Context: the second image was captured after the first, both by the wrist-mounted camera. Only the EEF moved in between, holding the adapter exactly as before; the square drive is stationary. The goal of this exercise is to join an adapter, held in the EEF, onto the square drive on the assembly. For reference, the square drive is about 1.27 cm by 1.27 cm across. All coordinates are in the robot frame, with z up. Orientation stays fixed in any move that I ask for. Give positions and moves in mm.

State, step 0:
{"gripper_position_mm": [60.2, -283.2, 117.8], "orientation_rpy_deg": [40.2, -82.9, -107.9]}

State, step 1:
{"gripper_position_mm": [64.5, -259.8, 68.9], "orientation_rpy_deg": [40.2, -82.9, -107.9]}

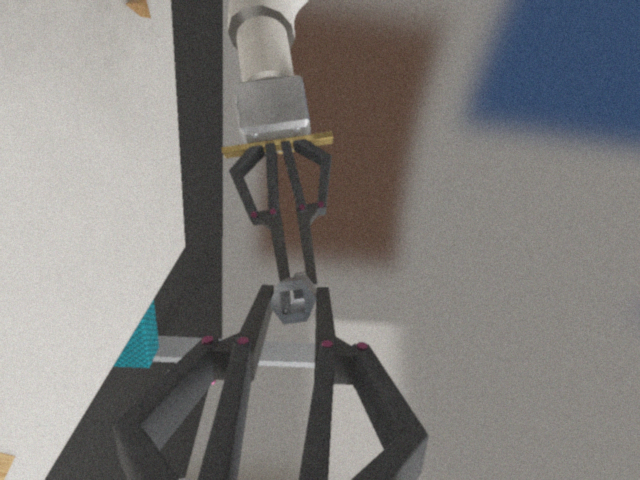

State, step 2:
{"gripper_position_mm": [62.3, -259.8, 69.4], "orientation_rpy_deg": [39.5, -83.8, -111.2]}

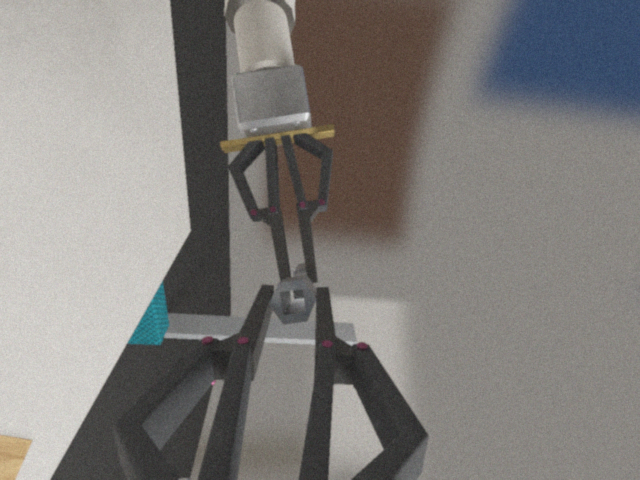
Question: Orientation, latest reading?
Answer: [39.5, -83.8, -111.2]

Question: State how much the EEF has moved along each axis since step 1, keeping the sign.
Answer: [-2.2, 0.0, 0.5]
